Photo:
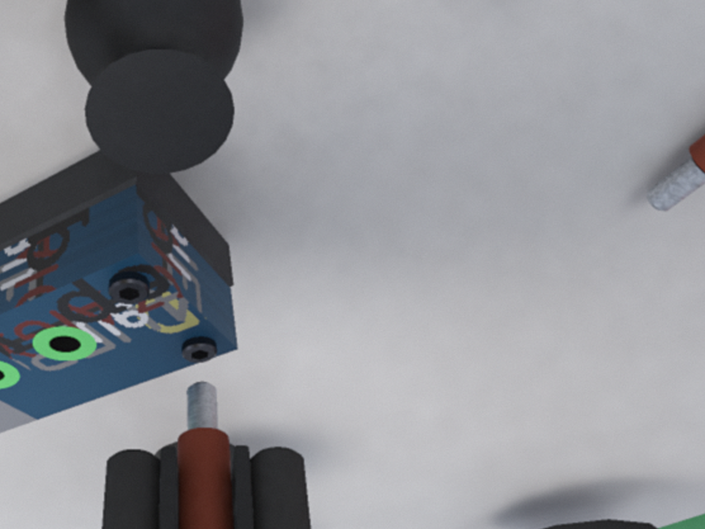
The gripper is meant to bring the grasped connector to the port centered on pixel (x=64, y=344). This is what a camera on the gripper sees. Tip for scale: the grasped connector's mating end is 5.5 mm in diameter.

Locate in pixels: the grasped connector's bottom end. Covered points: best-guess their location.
[201, 387]
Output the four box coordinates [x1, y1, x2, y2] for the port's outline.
[48, 335, 81, 352]
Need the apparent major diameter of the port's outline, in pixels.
33 px
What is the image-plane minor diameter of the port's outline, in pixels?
17 px
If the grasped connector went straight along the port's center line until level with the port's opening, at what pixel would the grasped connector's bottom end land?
[198, 350]
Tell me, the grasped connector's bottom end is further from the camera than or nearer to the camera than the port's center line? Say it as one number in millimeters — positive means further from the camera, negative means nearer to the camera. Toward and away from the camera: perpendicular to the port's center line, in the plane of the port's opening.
3.1
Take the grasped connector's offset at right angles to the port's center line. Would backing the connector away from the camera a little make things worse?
Yes
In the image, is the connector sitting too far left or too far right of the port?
Right
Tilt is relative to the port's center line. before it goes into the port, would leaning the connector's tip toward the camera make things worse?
no
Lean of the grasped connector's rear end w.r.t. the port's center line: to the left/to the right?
Left
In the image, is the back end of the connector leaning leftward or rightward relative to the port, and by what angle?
Leftward, 2.8°
